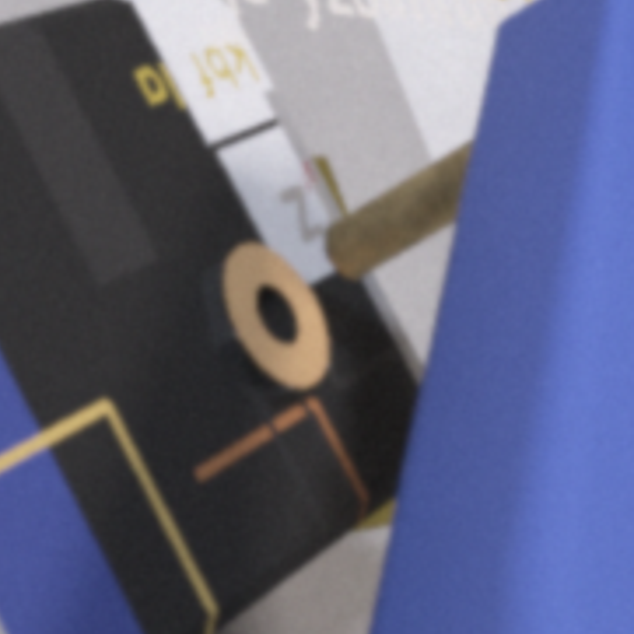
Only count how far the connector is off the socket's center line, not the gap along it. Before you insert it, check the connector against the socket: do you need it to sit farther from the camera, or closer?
Closer
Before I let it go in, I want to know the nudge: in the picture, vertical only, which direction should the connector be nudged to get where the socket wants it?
Down
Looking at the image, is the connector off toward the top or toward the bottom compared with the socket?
It's off toward the top of the image.
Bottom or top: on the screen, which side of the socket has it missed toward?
top
